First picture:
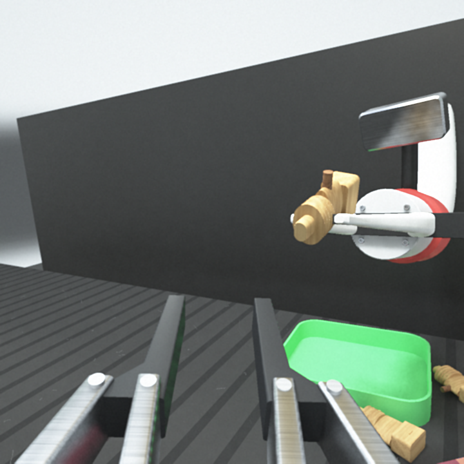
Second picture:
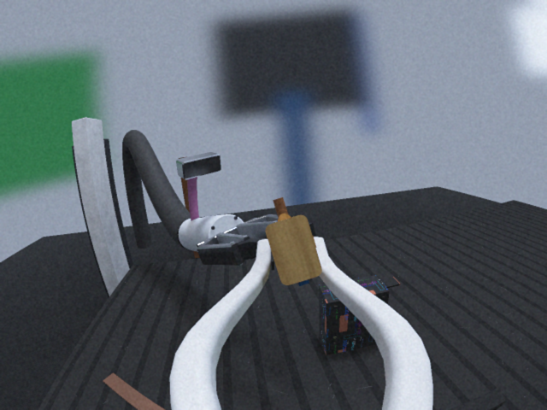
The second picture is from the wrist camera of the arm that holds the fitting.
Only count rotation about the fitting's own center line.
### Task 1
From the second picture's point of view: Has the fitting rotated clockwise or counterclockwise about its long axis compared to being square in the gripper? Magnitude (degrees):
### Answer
Counterclockwise, 15°
